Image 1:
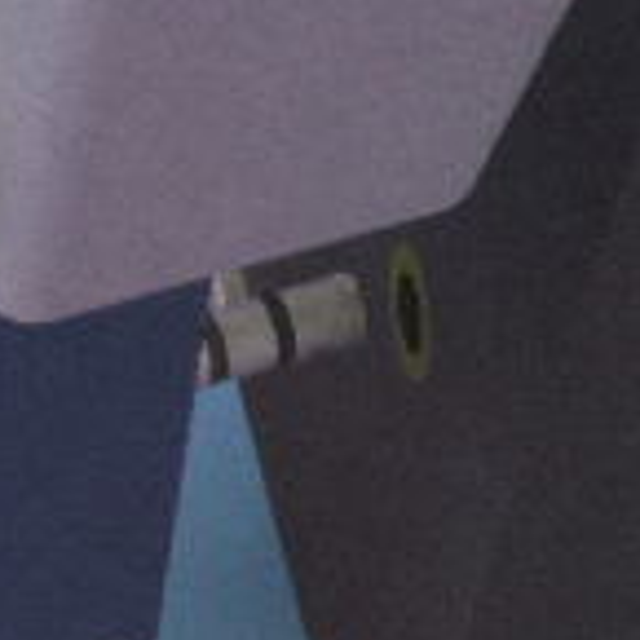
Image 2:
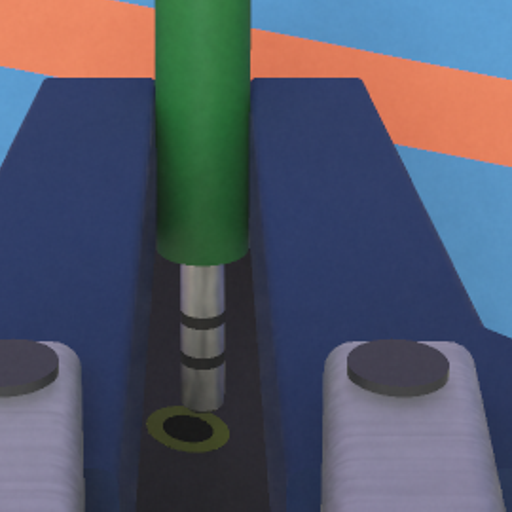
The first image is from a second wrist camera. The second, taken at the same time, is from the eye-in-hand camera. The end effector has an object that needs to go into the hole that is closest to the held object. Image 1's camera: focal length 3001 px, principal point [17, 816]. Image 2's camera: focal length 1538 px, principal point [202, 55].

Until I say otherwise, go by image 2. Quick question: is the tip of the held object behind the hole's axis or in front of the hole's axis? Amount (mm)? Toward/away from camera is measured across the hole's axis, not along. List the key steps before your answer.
Image 2: tip at [202, 406], hole at [187, 428]
Image 1: tip at [362, 304], hole at [410, 312]
Let g be the gap along the axis, d the offset away from image 2's camera, and s the offset to the right in image 2
s ≈ 0.9 mm
In image 2 it looks 2.0 mm out along the axis: 0.86 g + 0.51 d = 2.0
In image 1 it looks -0.7 mm across the axis (down is positive): 0.49 d - 0.87 s = -0.7
Solving: g = 2.2 mm, d = 0.2 mm
Answer: 0.2 mm behind
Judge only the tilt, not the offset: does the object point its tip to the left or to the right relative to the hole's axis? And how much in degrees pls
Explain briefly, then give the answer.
Tip at [202, 406]
30 mm back along its center line: [202, 52]
If it were straight, that would be at [259, 59]
The difference has a component of 57.1 px to the left
At about 13.15 px/mm, that's 57.1 / 13.15 = 4.3 mm
Its back end leans asin(4.3 / 30) = 8° that way, so its tip points to the right
Answer: 8° right
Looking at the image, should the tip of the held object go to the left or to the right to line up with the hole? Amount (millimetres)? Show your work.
Tip at [202, 406], hole at [187, 428]
Gap along the axis ≈ 2.2 mm
Pushed straight in, it lands at [198, 429]
Its miss has a component of 10.9 px to the right
Scale that way ≈ 12.2 px/mm
Offset = 10.9 / 12.2 = 0.9 mm
Answer: 0.9 mm left
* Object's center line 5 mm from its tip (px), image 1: [268, 331]
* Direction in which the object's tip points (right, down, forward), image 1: [0.94, -0.29, 0.15]
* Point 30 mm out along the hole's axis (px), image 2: [243, 85]
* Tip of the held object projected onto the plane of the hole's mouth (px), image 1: [405, 298]
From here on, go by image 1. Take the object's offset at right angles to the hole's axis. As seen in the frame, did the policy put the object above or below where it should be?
Above
